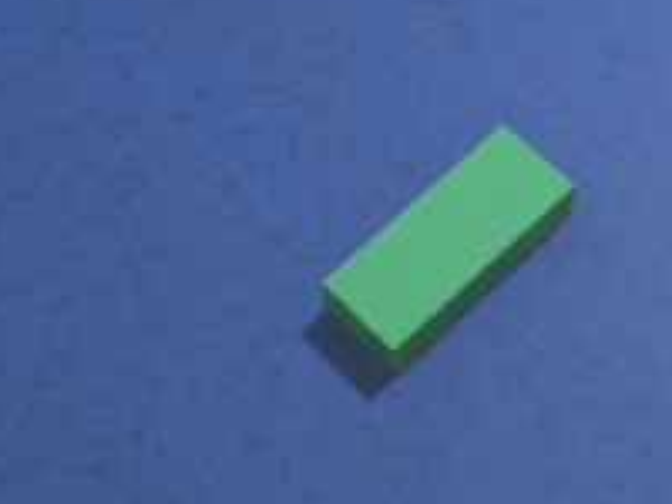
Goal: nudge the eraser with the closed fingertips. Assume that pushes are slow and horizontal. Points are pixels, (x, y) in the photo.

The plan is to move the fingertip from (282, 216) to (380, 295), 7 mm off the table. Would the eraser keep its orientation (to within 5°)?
No.
